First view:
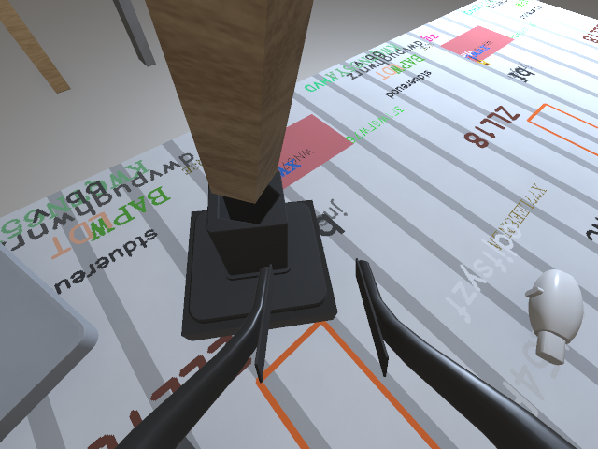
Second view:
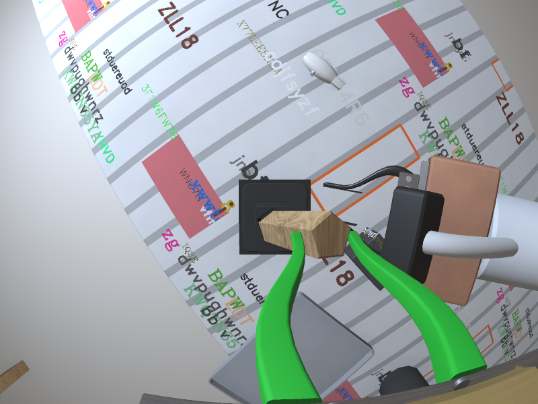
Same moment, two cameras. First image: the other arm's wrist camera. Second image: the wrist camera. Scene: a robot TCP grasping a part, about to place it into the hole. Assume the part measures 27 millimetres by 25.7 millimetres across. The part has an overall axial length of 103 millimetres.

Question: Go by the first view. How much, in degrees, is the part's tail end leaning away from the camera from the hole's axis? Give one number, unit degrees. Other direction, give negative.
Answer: -18

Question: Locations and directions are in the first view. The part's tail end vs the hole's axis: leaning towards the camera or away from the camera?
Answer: Towards

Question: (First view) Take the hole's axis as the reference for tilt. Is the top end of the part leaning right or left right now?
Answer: Right

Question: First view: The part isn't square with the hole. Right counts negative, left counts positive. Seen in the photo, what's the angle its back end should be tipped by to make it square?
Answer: 4°
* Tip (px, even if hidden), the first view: (241, 173)
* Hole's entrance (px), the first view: (246, 198)
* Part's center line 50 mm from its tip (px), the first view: (235, 69)
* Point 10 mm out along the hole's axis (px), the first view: (243, 183)
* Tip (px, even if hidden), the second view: (273, 227)
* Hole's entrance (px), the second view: (272, 224)
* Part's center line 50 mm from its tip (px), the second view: (294, 230)
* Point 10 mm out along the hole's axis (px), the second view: (273, 226)
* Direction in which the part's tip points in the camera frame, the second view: [-0.29, 0.03, 0.96]
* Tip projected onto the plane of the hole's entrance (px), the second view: (272, 224)
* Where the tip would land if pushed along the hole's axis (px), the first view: (246, 198)

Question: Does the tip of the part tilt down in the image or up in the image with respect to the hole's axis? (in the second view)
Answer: Down
